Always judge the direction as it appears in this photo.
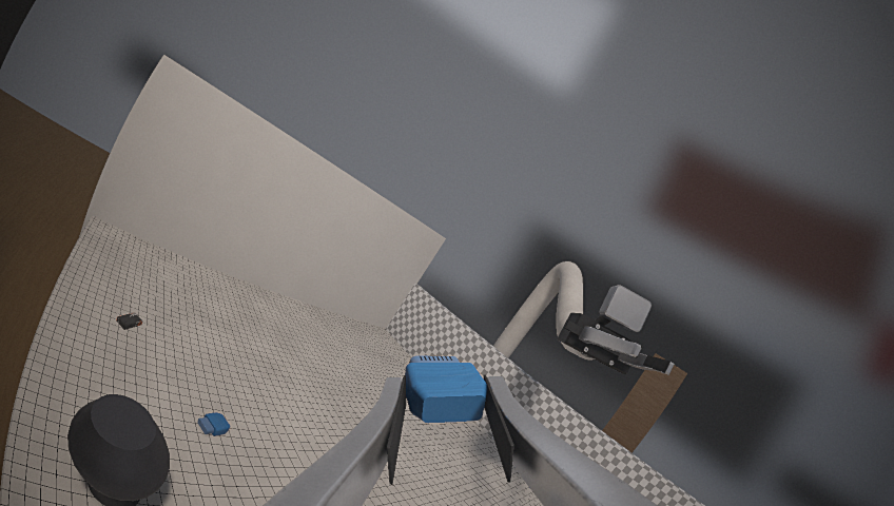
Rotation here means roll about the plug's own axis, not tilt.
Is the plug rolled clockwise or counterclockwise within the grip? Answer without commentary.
clockwise
